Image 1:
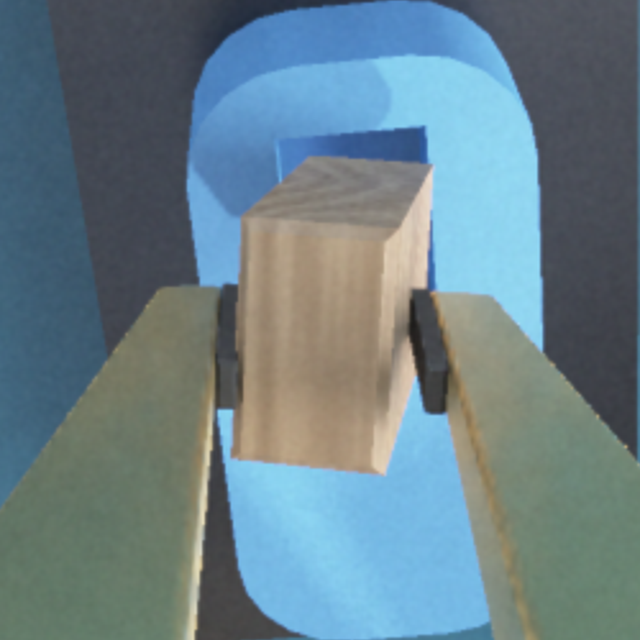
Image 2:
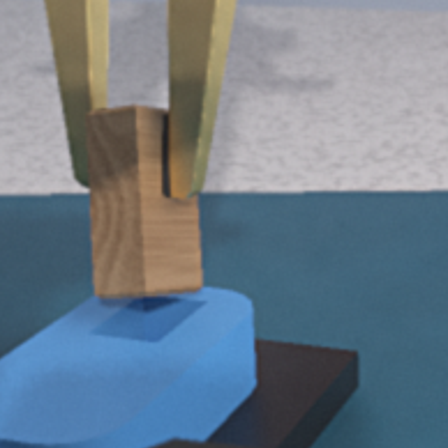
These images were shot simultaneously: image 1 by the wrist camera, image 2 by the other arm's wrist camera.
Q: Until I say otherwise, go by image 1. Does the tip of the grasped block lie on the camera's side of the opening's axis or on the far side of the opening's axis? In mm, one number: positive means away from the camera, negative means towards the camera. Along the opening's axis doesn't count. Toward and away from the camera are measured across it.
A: 0

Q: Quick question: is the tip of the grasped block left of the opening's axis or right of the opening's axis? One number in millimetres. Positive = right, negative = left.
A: 1

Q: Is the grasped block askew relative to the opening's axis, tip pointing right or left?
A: Right

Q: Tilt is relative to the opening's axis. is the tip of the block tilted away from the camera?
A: yes

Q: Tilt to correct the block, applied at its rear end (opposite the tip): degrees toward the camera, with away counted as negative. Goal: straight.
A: -18°

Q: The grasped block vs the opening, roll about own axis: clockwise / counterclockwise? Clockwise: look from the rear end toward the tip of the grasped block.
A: Clockwise

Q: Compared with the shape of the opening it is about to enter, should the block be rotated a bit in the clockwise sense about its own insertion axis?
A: No
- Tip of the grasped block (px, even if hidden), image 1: (367, 254)
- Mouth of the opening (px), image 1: (358, 232)
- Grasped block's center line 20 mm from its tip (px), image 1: (339, 302)
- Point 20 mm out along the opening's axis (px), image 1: (372, 339)
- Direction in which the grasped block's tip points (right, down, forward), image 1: [0.18, -0.14, 0.97]
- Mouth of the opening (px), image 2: (149, 317)
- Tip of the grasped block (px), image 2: (149, 295)
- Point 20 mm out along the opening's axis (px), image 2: (142, 216)
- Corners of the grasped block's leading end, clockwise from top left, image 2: (101, 299), (154, 294), (196, 292), (144, 296)
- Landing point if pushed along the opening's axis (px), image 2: (151, 317)
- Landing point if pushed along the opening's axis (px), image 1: (364, 232)

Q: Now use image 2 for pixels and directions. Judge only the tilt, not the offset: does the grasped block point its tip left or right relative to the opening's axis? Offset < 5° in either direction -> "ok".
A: ok
